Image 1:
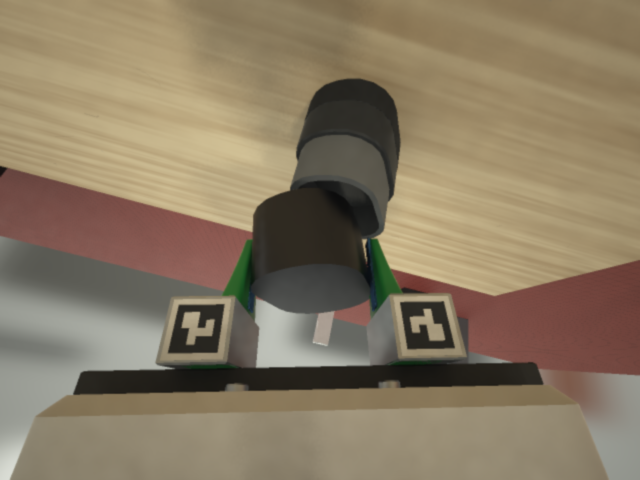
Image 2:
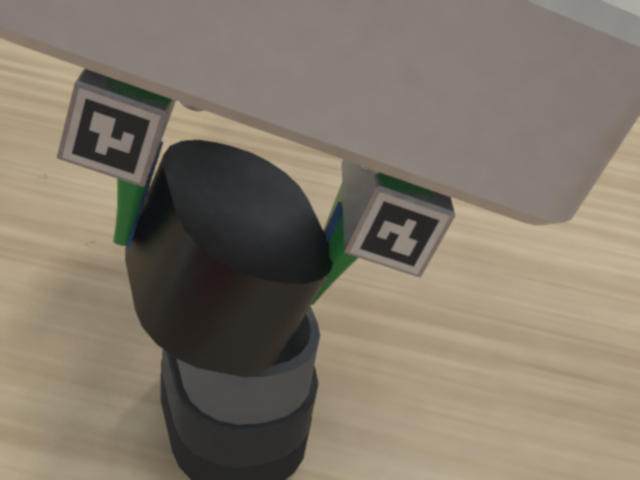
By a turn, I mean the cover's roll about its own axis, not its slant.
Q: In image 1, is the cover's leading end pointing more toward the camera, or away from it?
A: Away

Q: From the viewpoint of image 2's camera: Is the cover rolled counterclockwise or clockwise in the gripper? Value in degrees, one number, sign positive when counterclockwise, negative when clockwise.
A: +19.4

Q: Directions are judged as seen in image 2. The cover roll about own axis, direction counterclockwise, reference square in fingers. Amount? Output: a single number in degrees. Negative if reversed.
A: +19.4

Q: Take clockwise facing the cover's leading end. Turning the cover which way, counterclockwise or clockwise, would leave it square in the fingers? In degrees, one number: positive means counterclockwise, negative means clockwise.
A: +19.4

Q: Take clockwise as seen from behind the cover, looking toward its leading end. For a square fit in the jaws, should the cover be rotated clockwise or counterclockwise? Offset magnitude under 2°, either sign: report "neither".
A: Clockwise
